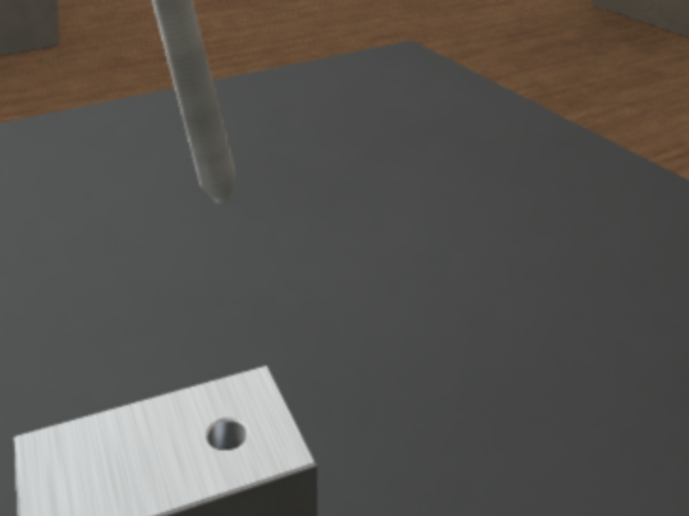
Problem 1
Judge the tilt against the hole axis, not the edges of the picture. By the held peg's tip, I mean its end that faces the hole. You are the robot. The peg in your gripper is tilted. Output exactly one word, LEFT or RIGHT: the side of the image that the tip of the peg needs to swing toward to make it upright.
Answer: LEFT
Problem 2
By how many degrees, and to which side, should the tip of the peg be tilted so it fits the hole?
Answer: 12° to the left
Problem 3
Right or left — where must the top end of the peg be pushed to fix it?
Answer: It must be pushed to the right.
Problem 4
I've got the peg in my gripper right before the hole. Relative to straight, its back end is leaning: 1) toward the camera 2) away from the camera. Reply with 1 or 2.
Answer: 1
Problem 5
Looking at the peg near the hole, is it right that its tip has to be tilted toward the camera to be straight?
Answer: Yes
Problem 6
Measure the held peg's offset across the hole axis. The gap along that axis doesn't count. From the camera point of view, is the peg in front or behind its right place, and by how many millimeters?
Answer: In front, 3.2 mm
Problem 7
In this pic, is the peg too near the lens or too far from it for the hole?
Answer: Too near
